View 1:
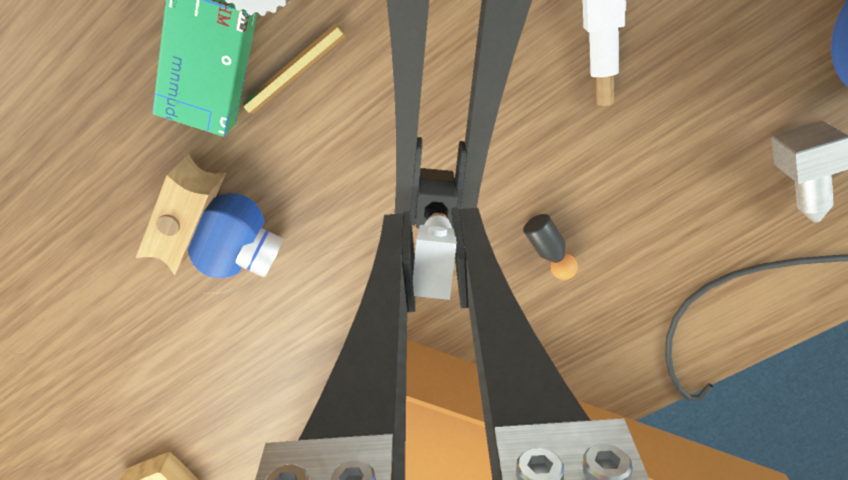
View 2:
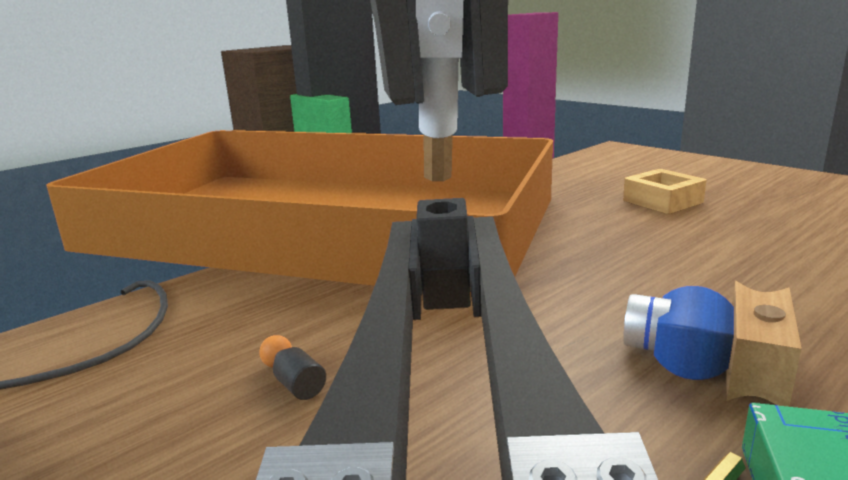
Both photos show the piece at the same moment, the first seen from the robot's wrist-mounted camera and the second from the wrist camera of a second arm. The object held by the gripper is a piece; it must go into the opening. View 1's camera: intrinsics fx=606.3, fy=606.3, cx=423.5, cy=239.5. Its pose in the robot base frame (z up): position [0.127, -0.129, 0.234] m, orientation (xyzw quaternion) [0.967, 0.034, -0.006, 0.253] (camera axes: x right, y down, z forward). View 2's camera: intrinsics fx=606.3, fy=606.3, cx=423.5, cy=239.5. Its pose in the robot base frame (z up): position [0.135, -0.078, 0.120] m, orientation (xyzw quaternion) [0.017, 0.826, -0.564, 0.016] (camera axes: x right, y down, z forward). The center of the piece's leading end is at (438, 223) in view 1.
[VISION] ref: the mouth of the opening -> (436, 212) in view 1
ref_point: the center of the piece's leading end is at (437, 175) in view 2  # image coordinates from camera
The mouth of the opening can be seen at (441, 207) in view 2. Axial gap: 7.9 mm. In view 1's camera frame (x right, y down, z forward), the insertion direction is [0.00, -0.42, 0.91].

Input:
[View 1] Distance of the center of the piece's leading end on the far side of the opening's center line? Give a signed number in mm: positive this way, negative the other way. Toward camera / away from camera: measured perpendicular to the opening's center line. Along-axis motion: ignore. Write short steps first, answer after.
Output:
View 1: leading end at (438, 223), opening at (436, 212)
View 2: leading end at (437, 175), opening at (441, 207)
Let g be the gap along the axis, d the offset away from view 1's camera, and s the offset to the right in view 1
s ≈ 0.4 mm
In view 1 it looks 3.0 mm out along the axis: 0.38 g + 0.93 d = 3.0
In view 2 it looks 7.2 mm out along the axis: 0.92 g + 0.39 d - 0.05 s = 7.2
Solving: g = 7.8 mm, d = 0.0 mm
=> 0.0

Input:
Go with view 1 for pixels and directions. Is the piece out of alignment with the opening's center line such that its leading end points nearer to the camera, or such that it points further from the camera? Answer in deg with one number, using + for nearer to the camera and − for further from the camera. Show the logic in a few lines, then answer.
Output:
If it were straight, the piece would be seen about 23° from end-on
It's seen about 14° from end-on
Its tail end leans 23 - 14 = 9° nearer to the camera, so its leading end points further from the camera
=> -9

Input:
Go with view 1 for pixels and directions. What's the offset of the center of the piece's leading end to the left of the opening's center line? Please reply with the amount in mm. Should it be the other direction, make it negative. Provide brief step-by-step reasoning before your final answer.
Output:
Leading end at (438, 223), opening at (436, 212)
Gap along the axis ≈ 7.9 mm
Pushed straight in, it lands at (437, 213)
Its miss has a component of 1.5 px to the right
Scale that way ≈ 3.44 px/mm
Offset = 1.5 / 3.44 = 0.4 mm
=> -0.4

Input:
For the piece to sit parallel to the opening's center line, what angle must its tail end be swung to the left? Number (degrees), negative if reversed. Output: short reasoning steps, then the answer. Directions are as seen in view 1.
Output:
Leading end at (438, 223)
30 mm back along its center line: (435, 254)
If it were straight, that would be at (440, 274)
The difference has a component of 4.8 px to the left
At about 4.3 px/mm, that's 4.8 / 4.3 = 1.1 mm
Its tail end leans asin(1.1 / 30) = 2° that way, so its leading end points to the right
=> -2
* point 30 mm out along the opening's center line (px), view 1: (438, 259)
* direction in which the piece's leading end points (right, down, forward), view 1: [0.05, -0.27, 0.96]
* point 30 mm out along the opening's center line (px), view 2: (433, 73)
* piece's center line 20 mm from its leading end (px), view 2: (438, 88)
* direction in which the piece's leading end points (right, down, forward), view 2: [0.01, 0.82, 0.57]
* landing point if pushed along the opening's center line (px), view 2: (439, 207)
